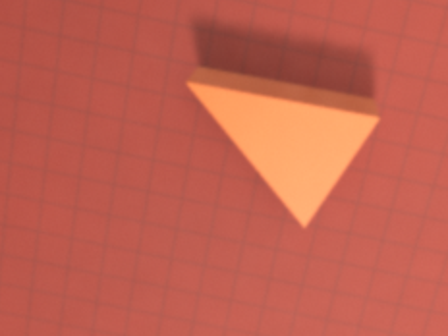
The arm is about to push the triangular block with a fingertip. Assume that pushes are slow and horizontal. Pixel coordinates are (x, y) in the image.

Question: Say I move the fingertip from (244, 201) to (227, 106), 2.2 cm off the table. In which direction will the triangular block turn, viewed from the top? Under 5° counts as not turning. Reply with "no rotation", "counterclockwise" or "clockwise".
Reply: clockwise
